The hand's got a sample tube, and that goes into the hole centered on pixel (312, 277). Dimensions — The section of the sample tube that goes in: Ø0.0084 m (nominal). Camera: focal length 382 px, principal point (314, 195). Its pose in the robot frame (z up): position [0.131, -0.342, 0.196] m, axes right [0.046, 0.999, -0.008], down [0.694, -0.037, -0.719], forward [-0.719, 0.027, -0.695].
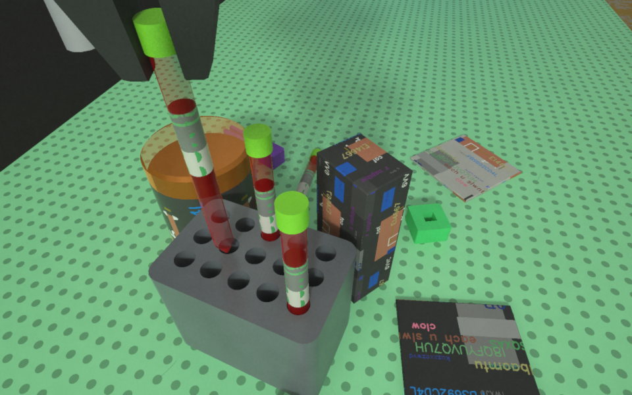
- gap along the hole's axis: 0 mm

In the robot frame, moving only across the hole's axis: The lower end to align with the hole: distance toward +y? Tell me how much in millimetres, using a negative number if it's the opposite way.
+38
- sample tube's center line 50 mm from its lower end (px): (201, 169)

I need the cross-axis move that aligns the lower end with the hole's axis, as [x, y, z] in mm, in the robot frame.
[15.7, 37.6, 0.0]
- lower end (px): (226, 250)

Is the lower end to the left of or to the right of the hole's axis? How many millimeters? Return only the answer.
left, 35 mm

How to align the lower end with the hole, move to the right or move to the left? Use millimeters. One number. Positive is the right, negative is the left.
+35

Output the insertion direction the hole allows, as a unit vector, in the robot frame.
[0.00, 0.00, -1.00]
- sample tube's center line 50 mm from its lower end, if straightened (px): (203, 162)
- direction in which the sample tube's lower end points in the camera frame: [0.01, 0.67, 0.74]

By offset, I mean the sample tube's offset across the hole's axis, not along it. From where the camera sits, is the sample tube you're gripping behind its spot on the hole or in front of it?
Behind

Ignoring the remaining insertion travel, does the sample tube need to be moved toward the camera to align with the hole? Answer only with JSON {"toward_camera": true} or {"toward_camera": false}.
{"toward_camera": true}

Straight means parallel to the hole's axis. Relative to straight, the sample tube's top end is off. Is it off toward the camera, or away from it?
toward

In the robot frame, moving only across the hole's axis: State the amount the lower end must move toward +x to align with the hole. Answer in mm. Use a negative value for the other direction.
+16
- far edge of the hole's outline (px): (310, 268)
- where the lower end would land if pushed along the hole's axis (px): (226, 251)
